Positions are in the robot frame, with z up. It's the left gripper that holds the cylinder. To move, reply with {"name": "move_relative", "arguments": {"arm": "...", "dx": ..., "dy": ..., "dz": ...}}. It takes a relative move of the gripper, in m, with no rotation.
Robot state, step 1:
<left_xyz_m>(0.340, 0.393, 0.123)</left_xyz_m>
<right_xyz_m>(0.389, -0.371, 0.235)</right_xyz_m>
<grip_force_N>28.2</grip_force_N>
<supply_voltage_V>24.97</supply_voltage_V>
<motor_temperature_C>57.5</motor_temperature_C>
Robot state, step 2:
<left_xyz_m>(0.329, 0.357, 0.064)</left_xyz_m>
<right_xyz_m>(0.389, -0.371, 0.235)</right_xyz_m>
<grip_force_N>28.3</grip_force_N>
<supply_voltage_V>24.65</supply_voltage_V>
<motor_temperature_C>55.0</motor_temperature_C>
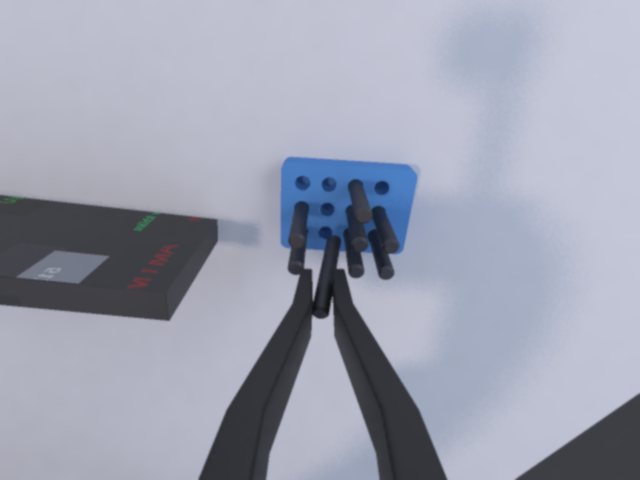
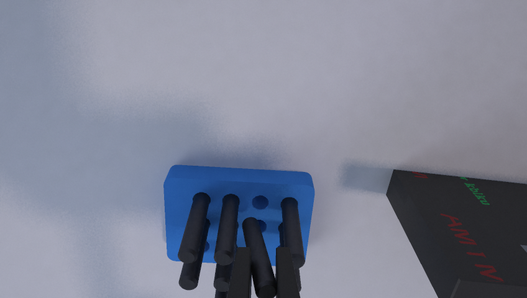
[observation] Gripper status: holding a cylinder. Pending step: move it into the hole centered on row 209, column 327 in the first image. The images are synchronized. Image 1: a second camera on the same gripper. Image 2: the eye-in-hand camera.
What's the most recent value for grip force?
28.3 N

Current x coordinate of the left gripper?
0.329 m
